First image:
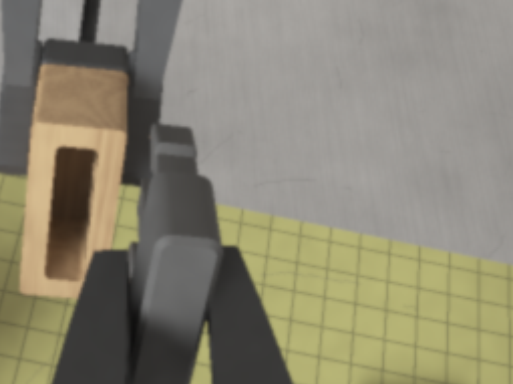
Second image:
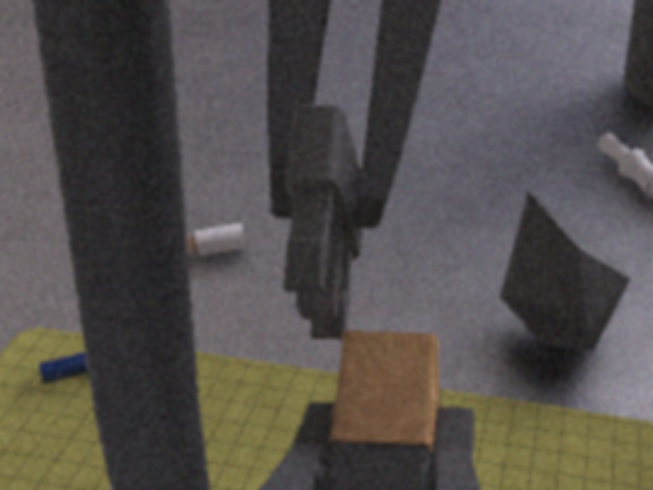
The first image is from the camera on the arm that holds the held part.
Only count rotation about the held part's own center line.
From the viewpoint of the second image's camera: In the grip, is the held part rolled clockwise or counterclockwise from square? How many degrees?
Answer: counterclockwise, 11°
